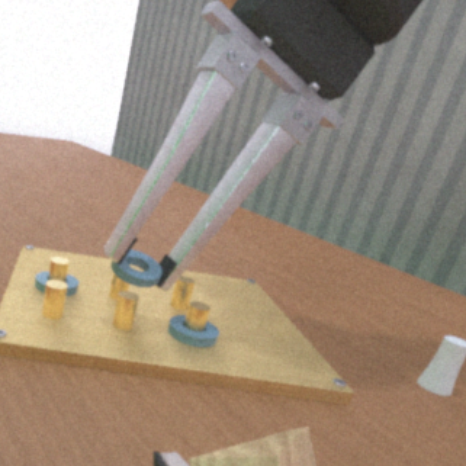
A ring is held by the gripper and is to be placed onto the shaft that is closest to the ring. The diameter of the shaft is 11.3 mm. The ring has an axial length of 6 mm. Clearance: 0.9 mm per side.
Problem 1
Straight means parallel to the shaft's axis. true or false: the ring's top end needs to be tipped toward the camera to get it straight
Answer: false
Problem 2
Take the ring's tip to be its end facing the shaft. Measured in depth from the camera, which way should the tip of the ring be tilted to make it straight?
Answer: Toward the camera
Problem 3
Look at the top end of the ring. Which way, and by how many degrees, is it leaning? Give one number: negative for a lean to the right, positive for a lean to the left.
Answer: -10°
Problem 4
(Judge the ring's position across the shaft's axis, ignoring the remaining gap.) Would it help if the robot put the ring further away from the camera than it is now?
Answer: No
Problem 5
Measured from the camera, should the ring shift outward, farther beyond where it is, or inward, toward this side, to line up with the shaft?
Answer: Inward
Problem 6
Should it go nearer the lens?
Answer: Yes
